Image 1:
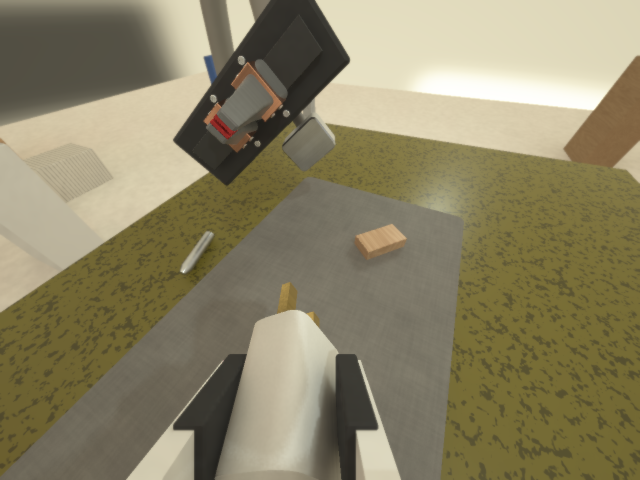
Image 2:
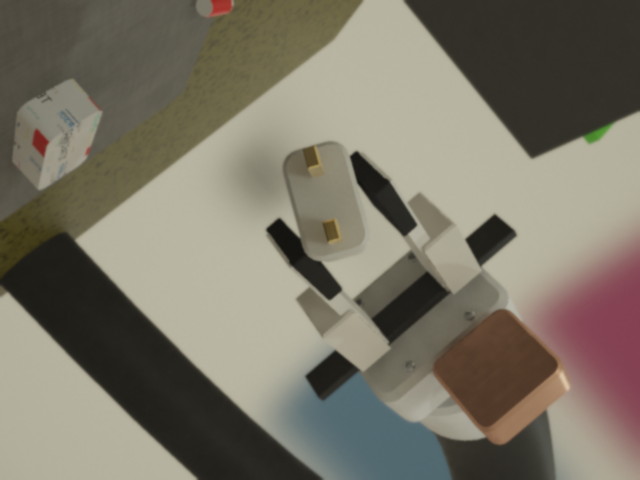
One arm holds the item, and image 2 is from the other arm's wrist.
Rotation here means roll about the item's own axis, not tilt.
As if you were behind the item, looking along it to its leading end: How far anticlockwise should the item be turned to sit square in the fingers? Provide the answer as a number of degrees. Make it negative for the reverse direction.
-25.4
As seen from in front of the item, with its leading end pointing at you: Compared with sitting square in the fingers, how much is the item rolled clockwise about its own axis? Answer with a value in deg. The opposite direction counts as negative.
25.4
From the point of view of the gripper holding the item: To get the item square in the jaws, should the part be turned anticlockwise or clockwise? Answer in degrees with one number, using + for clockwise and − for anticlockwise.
25.4
